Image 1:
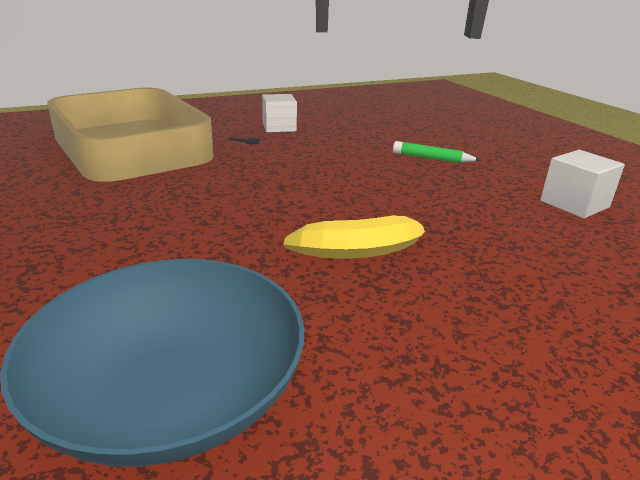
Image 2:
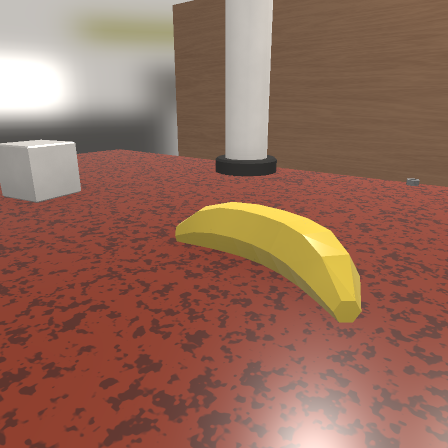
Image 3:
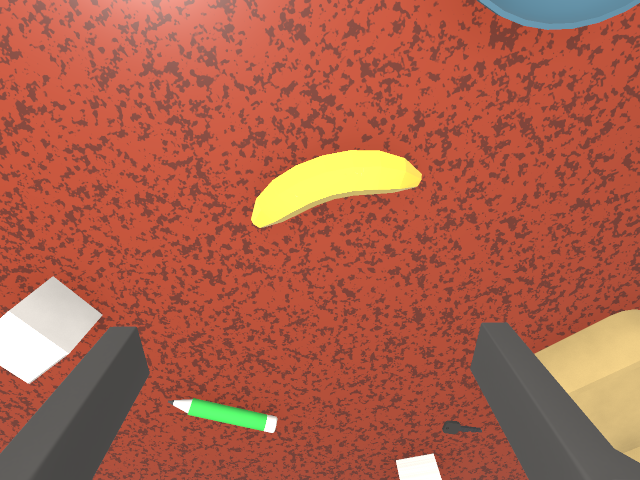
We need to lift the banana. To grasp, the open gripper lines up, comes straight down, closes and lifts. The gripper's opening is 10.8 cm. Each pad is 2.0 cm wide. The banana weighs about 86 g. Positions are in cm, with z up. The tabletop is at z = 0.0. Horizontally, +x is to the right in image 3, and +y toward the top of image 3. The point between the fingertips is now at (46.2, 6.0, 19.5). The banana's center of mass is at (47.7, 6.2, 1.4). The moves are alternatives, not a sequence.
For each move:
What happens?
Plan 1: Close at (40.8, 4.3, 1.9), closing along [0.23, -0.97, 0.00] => A finger catches its edge, and pushes it aside.
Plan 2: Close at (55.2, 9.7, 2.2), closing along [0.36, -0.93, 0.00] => The fingers miss it, and close on air.
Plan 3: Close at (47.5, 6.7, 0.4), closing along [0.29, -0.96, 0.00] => It's held firmly, and lifts cleanly.
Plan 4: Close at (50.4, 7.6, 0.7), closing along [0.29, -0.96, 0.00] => It's held firmly, and lifts cleanly.
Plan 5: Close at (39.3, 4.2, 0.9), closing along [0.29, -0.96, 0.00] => The fingers miss it, and close on air.
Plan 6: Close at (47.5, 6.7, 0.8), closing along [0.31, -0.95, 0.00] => It's held firmly, and lifts cleanly.
